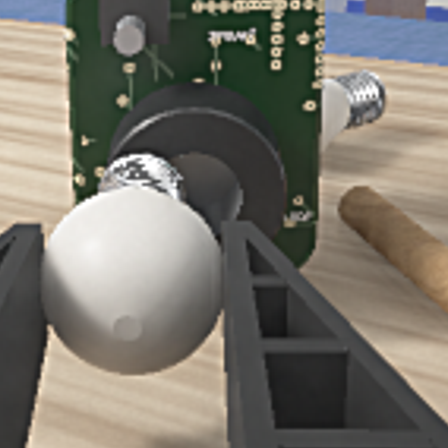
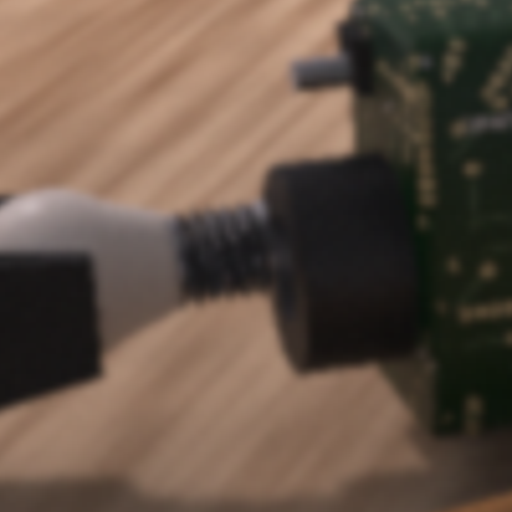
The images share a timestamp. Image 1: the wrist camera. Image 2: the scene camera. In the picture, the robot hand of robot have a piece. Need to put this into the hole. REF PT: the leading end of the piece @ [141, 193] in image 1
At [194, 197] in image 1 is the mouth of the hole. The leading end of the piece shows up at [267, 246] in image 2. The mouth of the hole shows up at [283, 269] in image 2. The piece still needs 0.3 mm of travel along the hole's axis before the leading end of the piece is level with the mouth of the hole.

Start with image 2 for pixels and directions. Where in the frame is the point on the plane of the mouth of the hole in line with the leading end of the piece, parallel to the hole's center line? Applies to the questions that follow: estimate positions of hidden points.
[270, 246]
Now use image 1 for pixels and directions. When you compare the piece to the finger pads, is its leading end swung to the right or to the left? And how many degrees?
0 deg
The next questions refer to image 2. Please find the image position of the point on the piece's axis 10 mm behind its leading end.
[184, 259]
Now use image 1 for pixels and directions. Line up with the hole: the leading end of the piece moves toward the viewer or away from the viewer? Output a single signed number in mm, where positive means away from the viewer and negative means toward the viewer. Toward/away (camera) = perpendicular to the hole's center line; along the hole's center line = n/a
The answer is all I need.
+0.4
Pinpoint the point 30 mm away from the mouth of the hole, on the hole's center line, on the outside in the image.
[194, 299]
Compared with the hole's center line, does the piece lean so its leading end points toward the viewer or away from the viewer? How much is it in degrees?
2 deg toward
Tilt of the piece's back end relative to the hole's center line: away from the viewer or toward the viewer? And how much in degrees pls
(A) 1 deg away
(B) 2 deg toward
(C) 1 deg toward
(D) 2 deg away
D
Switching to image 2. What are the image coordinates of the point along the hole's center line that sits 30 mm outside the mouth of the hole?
[26, 302]
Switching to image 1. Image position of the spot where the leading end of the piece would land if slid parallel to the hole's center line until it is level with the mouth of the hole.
[142, 192]
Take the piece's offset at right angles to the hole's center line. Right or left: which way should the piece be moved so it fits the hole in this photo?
right
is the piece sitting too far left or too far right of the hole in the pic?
too far left
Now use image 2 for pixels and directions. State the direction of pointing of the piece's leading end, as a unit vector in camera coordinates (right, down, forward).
[0.95, -0.16, 0.27]
